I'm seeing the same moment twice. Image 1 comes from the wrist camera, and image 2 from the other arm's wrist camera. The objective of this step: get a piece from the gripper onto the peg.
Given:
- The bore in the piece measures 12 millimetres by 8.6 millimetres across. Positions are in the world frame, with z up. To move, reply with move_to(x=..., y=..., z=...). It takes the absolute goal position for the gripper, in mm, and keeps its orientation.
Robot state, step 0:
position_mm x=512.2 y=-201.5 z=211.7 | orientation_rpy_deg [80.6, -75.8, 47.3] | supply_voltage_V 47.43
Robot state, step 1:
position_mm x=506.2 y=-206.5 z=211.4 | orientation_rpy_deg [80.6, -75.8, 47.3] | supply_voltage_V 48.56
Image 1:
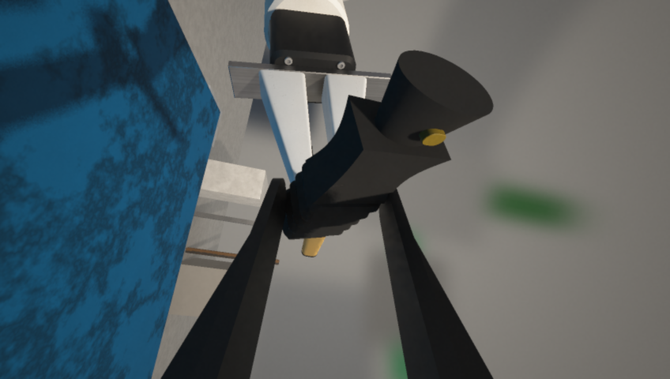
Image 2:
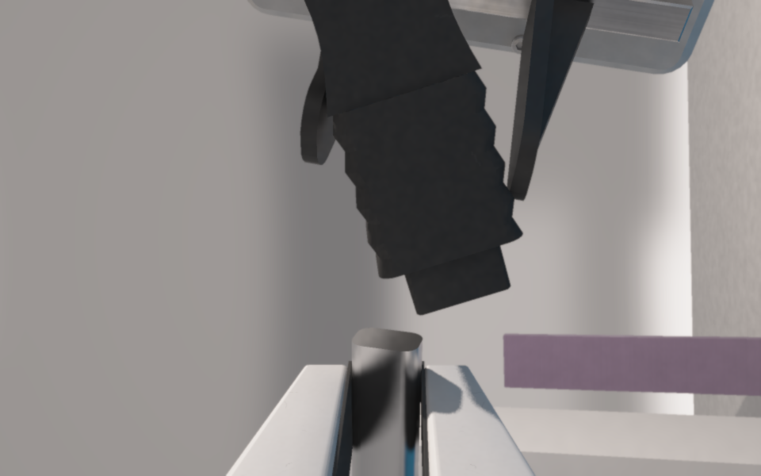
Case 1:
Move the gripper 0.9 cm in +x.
move_to(x=515.2, y=-206.5, z=211.4)
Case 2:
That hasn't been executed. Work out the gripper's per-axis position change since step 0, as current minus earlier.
x=-6.0 y=-5.0 z=-0.3
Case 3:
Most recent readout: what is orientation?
[80.6, -75.8, 47.3]
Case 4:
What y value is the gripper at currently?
-206.5
